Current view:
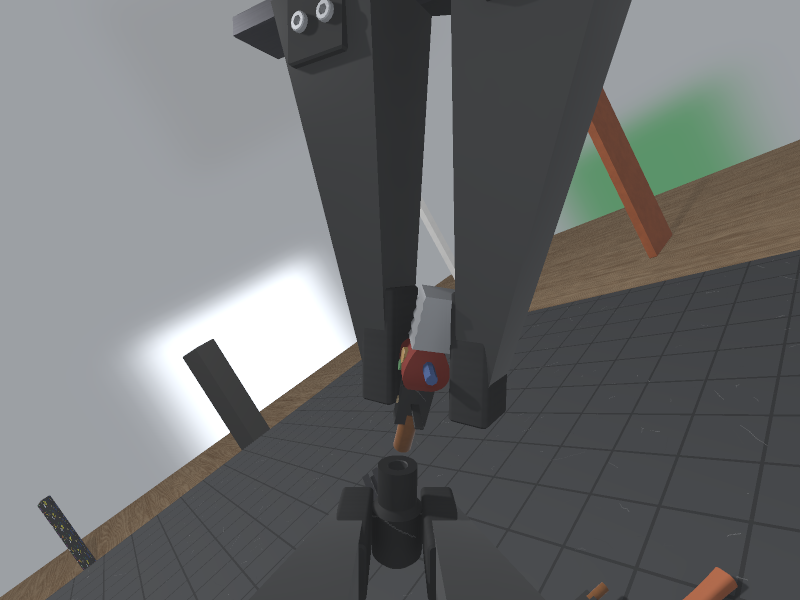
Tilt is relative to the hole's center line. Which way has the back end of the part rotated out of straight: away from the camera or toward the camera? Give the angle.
Toward the camera, 18°
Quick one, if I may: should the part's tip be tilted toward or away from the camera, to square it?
Toward
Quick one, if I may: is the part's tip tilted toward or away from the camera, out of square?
Away
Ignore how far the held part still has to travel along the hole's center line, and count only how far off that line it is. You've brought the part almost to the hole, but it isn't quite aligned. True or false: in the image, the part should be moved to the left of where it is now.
True
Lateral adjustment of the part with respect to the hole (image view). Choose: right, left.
Left
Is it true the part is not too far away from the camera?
Yes
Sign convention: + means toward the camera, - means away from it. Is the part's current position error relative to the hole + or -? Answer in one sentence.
The error is +.
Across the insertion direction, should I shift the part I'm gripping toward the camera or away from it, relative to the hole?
I should shift it away from the camera.
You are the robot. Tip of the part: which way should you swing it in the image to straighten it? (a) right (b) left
a
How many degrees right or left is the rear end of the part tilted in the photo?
11° right.
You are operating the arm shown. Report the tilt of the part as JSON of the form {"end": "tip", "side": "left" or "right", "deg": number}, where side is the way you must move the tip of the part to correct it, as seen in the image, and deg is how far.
{"end": "tip", "side": "right", "deg": 11}
